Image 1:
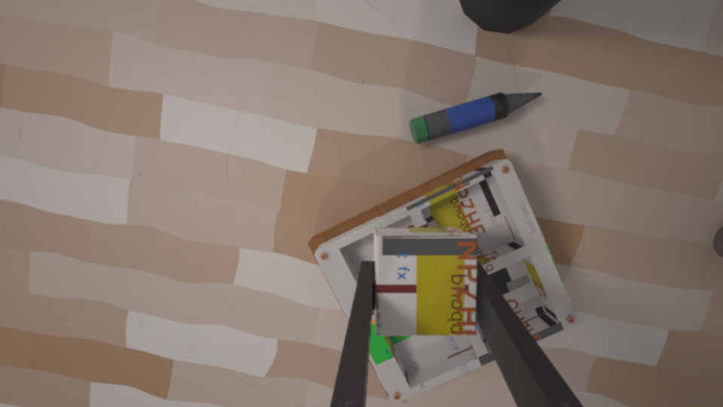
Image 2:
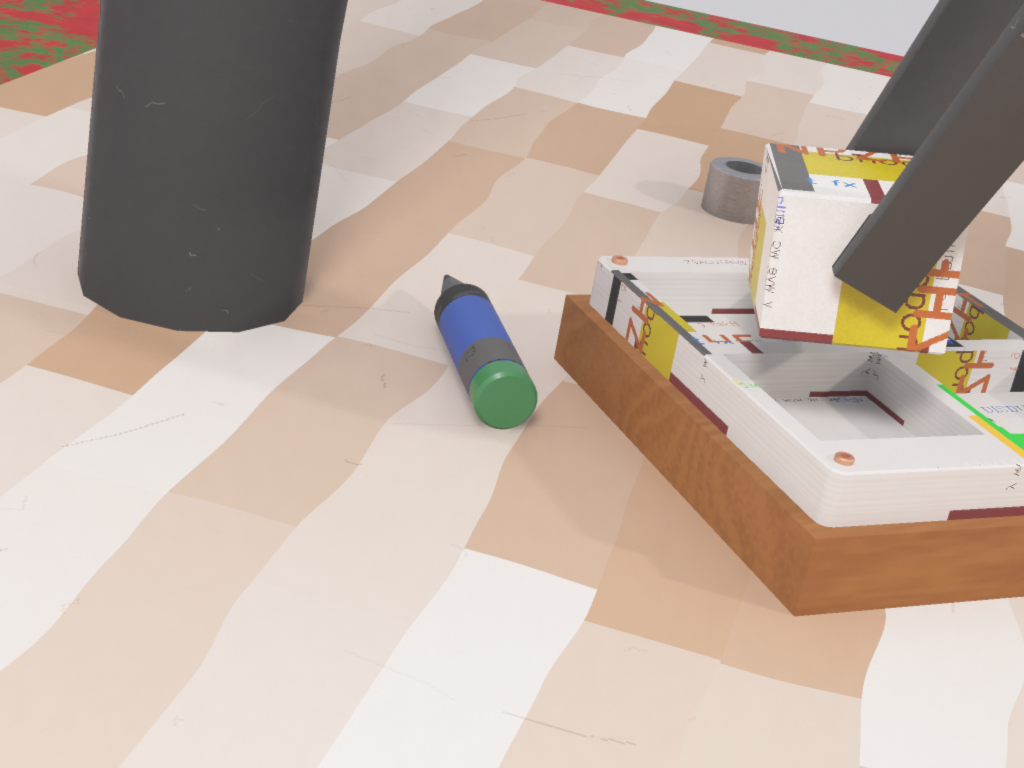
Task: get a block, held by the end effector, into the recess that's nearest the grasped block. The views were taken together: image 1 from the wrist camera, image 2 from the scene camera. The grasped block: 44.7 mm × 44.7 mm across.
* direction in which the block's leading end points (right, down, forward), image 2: [-0.07, 0.91, 0.40]
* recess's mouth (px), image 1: [391, 266]
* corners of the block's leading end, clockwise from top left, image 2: [750, 278], [913, 293], [940, 354], [761, 337]
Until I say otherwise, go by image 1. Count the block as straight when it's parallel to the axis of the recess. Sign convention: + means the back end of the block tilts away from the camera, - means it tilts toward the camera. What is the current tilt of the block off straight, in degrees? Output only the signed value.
-4.6
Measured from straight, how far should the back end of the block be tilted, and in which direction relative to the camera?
4.6°, away from the camera
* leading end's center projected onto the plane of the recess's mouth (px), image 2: [825, 372]
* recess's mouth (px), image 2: [850, 393]
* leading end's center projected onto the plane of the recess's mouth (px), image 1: [409, 258]
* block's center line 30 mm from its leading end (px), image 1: [423, 282]
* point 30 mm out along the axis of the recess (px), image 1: [395, 285]
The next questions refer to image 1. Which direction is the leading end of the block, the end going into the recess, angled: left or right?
left
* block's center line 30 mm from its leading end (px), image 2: [859, 201]
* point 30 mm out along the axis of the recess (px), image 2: [880, 283]
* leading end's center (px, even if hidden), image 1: [413, 266]
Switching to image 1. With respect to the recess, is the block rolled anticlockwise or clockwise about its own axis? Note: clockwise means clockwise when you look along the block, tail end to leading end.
clockwise
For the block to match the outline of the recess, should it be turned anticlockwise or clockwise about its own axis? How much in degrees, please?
anticlockwise, 26.1°
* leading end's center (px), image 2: [840, 314]
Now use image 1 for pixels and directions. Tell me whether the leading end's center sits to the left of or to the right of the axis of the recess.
right
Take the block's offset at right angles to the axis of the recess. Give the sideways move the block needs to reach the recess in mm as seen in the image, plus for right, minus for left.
-12 mm
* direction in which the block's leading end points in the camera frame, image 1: [0.00, -0.03, 1.00]
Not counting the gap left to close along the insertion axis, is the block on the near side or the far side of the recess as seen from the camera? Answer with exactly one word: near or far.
near
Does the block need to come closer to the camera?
No.
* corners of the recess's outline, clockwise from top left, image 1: [338, 249], [409, 215], [442, 283], [373, 315]
